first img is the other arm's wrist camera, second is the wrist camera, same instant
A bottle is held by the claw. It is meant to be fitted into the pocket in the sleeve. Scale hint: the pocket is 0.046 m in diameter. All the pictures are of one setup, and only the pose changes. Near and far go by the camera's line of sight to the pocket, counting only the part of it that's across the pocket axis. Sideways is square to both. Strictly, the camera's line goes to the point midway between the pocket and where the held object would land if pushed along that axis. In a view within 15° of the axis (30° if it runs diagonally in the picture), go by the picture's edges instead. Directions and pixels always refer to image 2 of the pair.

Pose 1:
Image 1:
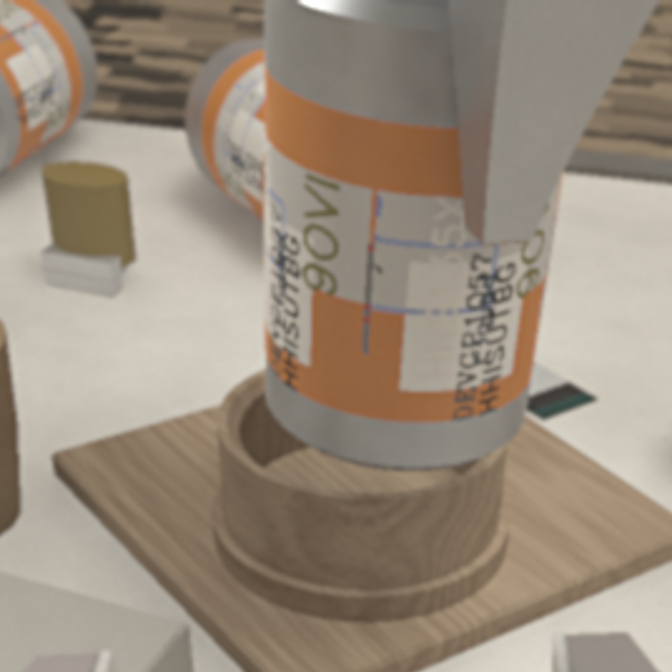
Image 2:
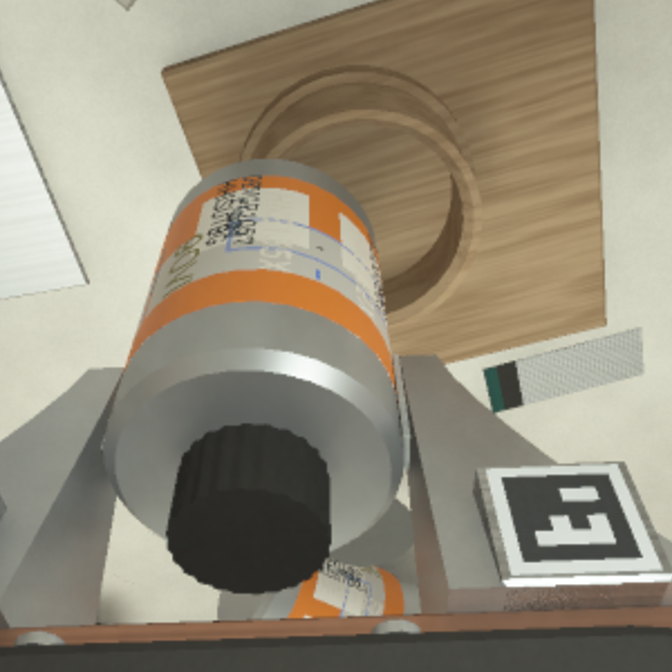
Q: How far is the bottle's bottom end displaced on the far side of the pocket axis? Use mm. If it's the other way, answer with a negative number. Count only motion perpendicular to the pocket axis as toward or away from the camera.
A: -2.3
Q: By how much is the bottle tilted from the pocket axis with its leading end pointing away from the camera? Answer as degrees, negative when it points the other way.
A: -2

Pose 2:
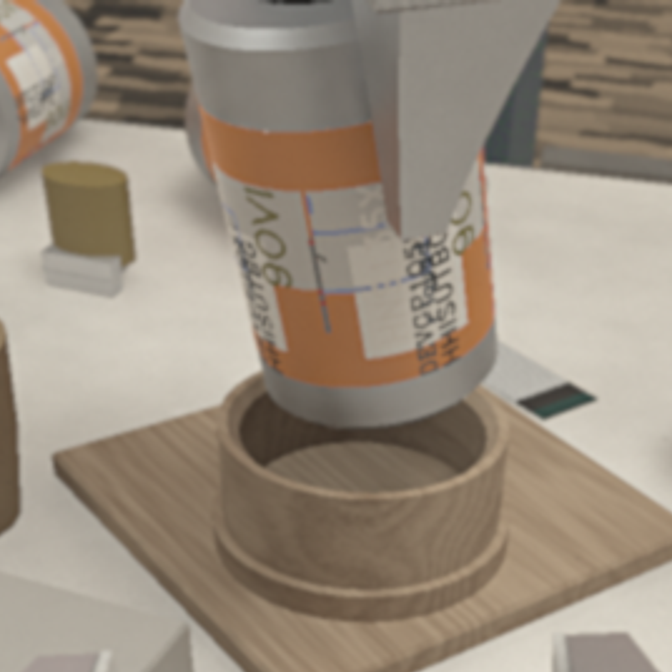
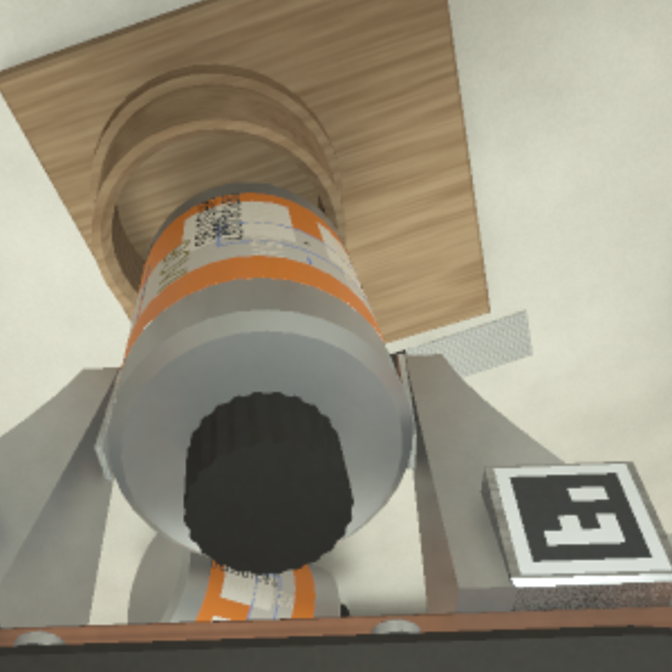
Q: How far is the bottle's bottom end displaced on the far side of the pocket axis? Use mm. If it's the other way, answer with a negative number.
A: 5.1
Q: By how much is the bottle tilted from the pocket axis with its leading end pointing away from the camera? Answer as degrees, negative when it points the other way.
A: 11

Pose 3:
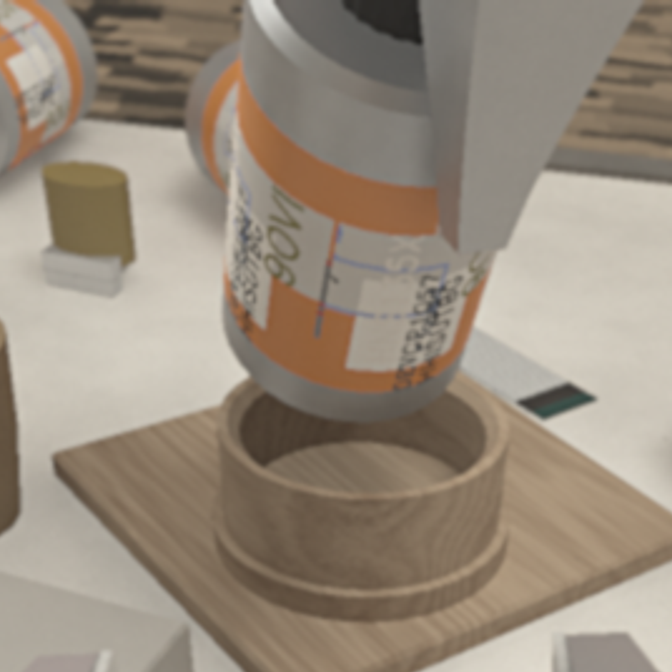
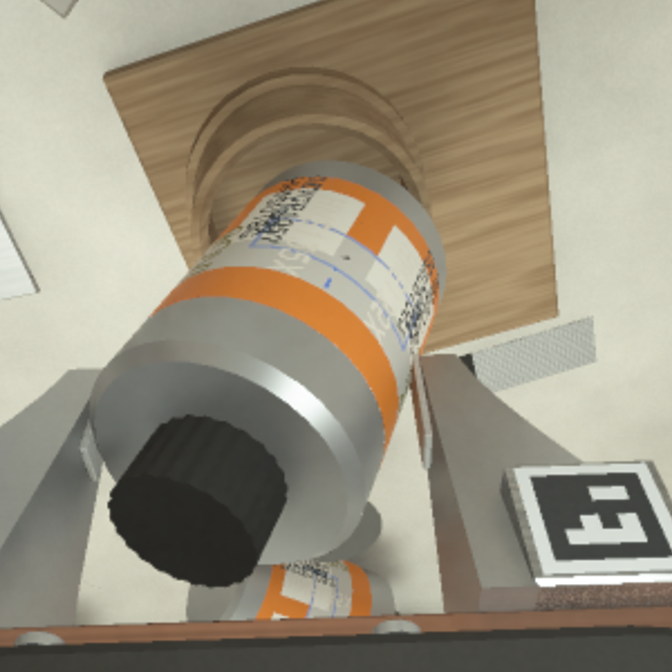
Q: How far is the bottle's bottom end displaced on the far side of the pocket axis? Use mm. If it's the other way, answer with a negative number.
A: -1.4

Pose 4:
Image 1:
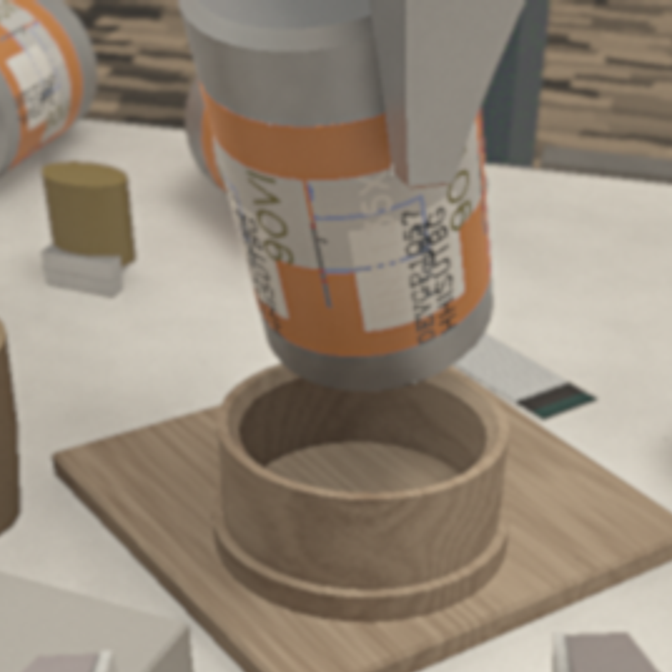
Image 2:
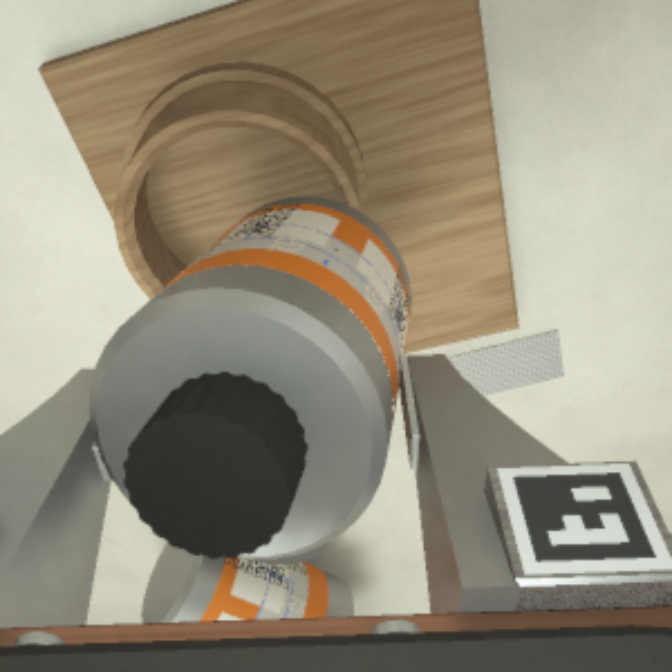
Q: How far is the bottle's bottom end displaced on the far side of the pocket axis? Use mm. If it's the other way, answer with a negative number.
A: 6.6
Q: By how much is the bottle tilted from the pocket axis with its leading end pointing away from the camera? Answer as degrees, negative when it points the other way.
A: 12

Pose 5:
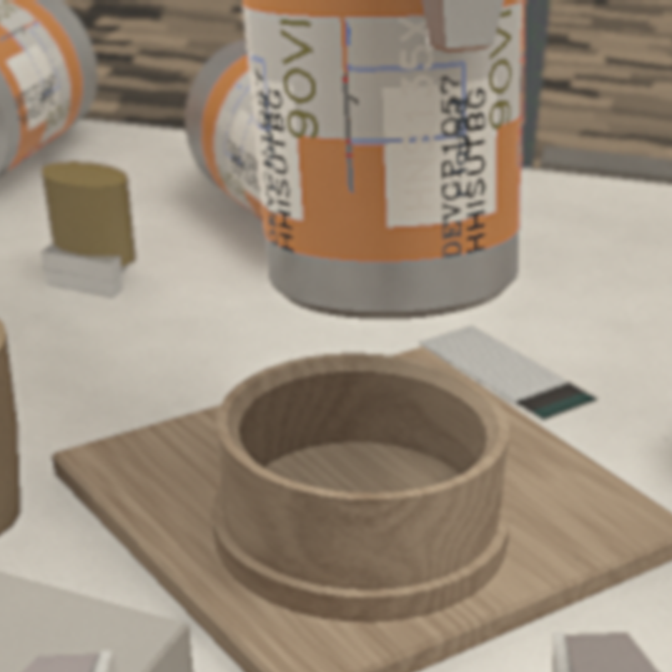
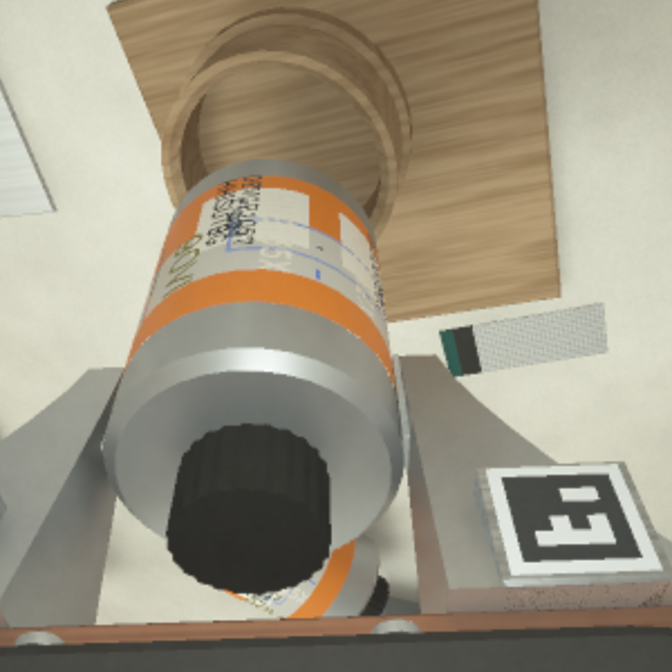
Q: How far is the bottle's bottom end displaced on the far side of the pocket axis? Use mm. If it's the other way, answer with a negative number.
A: 4.7
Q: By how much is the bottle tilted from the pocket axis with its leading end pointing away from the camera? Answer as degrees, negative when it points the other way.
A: 4
